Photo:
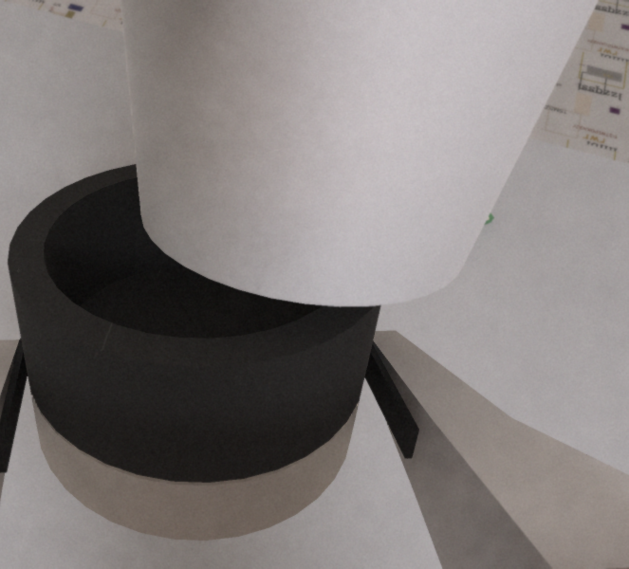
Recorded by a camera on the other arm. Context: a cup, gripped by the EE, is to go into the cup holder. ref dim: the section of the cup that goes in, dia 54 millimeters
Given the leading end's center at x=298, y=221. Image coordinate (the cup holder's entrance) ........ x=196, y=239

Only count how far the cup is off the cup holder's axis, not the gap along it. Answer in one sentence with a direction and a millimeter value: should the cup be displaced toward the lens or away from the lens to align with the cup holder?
It should be displaced 5.3 mm away from the lens.
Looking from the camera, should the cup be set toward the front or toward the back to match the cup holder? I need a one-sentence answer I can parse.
It should be set toward the back.
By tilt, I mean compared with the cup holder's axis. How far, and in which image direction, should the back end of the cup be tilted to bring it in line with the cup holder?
3° to the left
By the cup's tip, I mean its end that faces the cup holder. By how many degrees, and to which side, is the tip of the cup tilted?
3° to the left
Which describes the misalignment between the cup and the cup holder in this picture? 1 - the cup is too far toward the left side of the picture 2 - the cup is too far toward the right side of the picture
2
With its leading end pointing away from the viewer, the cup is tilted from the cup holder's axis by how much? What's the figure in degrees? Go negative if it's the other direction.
-6
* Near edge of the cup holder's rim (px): x=179, y=337
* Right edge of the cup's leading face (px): x=459, y=239
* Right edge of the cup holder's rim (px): x=351, y=249
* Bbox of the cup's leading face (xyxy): [141, 164, 463, 305]
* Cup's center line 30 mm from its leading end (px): x=331, y=37
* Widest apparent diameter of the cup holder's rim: 307 px
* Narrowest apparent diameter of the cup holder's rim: 166 px
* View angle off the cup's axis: 66°
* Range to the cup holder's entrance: 12.5 cm
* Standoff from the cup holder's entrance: 8.3 mm
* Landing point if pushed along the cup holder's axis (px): x=293, y=261
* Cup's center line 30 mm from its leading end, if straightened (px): x=321, y=41
